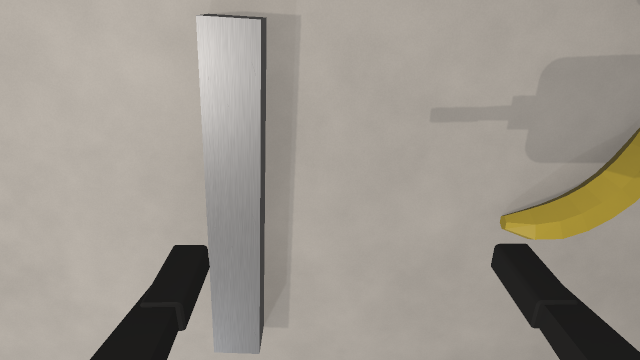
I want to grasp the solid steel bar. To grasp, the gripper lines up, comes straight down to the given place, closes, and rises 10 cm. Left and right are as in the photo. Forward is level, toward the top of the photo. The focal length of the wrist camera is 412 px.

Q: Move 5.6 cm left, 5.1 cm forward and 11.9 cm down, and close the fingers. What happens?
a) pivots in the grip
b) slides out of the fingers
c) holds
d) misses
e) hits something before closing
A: a

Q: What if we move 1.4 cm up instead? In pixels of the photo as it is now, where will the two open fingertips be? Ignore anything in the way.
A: (195, 290) and (515, 288)

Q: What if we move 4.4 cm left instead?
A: (42, 257) and (328, 256)

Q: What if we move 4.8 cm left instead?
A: (27, 258) and (313, 256)

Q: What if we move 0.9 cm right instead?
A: (241, 256) and (524, 255)

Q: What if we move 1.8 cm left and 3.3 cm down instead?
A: (178, 201) and (400, 200)

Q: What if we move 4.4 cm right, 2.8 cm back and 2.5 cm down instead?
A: (359, 282) and (573, 281)

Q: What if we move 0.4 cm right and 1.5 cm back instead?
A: (227, 301) and (495, 299)
